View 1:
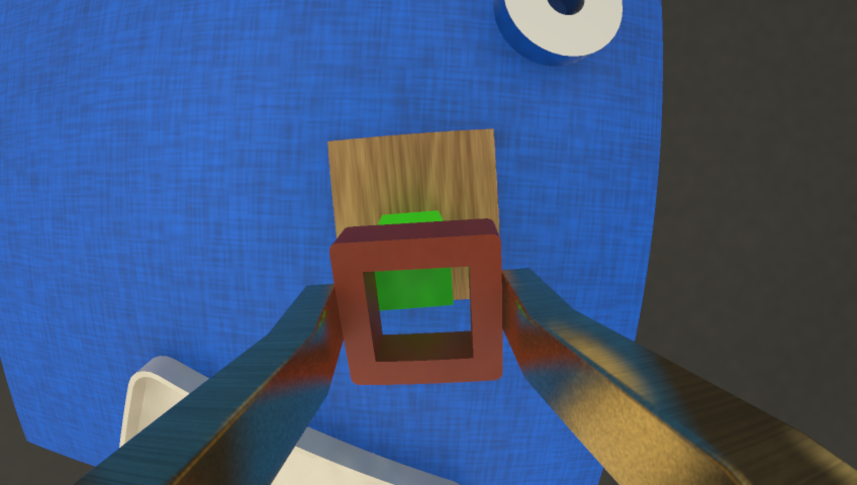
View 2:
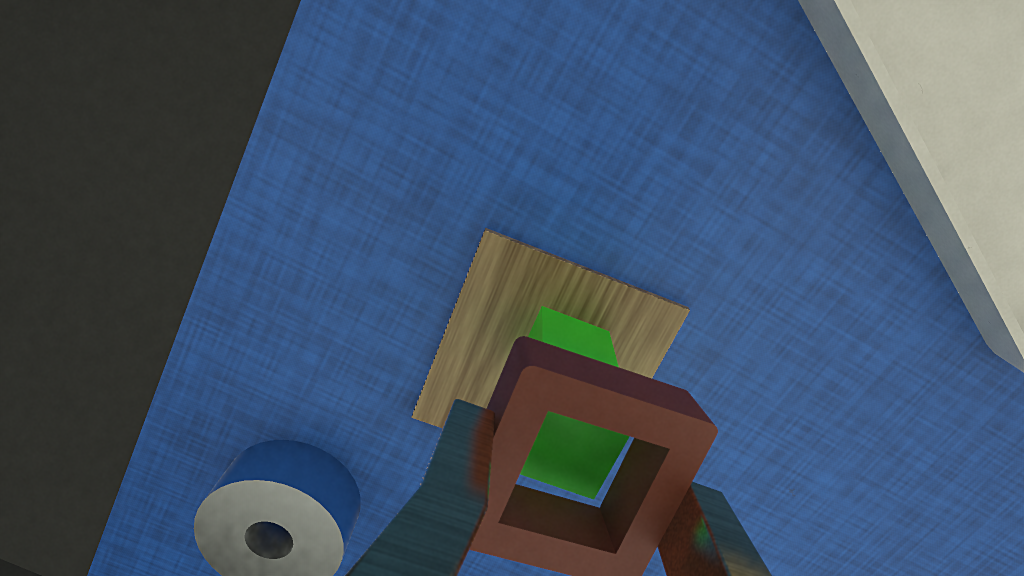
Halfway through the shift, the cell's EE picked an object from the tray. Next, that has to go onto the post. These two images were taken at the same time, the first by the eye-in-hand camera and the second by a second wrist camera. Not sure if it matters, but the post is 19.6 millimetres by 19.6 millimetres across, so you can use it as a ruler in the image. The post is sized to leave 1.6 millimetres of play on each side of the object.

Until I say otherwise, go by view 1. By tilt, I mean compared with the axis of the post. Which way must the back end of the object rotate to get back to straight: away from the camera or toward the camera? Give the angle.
Toward the camera, 7°
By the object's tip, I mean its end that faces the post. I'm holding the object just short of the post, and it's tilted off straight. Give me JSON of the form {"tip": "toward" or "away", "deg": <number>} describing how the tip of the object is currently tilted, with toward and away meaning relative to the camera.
{"tip": "toward", "deg": 7}
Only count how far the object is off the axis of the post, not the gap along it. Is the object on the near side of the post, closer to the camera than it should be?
No
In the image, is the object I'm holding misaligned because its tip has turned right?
Yes
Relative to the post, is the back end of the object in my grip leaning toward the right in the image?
No
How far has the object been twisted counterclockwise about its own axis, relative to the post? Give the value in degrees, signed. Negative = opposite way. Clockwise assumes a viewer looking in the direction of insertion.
0
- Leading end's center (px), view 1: (423, 292)
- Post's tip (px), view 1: (412, 271)
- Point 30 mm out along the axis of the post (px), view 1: (413, 311)
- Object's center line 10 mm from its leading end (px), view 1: (420, 311)
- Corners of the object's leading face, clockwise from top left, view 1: (341, 226), (494, 217), (497, 351), (361, 356)
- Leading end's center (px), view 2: (570, 444)
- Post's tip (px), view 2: (569, 449)
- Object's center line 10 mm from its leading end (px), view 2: (580, 475)
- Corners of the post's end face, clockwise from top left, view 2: (544, 395), (634, 427), (593, 499), (507, 470)
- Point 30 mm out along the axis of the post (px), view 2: (580, 568)
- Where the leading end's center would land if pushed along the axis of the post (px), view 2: (568, 429)
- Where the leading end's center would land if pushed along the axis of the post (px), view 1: (422, 287)
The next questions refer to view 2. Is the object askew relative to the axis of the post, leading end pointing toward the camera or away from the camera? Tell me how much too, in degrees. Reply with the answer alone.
Away, 4°
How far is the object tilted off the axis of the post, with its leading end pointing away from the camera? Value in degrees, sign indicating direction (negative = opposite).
+4
